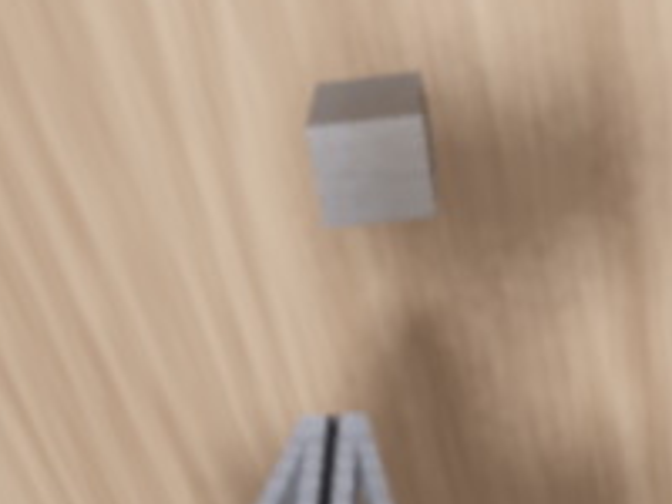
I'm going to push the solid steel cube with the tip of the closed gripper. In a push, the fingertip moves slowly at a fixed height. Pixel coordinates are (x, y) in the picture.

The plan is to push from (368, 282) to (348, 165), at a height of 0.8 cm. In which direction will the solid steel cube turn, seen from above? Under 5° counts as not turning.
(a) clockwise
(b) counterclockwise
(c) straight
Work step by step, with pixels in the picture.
In the picture, it goes mostly up.
The center of mass is at (374, 147). Projected to the push's height, it's at (374, 142).
The push's line passes left of the center of mass.
Pushing up, left of the center of mass, turns it clockwise.
Answer: a
